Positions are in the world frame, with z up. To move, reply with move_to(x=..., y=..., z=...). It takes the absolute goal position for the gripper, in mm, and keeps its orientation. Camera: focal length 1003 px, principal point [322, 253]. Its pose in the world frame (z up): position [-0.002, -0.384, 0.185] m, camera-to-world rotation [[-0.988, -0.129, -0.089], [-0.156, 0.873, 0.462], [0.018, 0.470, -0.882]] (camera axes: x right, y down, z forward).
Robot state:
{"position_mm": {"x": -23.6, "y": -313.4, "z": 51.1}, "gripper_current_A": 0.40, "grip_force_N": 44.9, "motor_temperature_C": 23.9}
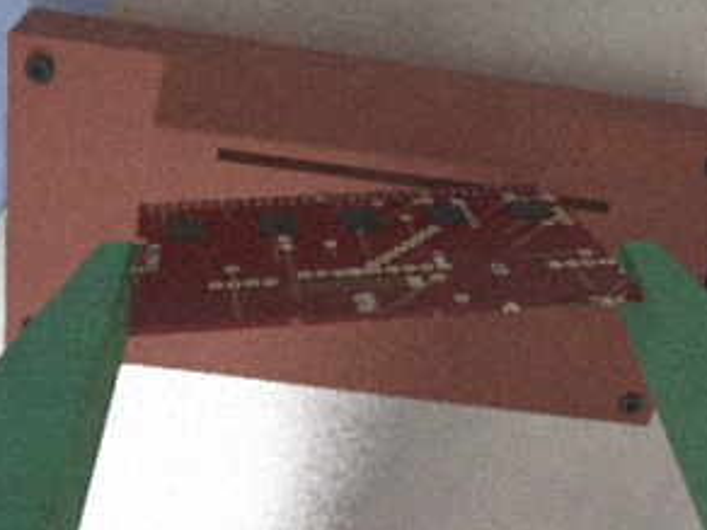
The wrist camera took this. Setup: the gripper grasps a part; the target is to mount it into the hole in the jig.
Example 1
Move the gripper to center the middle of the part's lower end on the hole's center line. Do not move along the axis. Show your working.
Now at {"x": -23.6, "y": -313.4, "z": 51.1}
Move by {"x": -12.8, "y": -2.3, "z": 0.0}
x: -23.6 - 12.8 = -36.4
y: -313.4 - 2.3 = -315.7
z: 51.1 + 0.0 = 51.1
So: move_to(x=-36.4, y=-315.7, z=51.1)
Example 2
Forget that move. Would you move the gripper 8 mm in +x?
move_to(x=-15.6, y=-313.4, z=51.1)
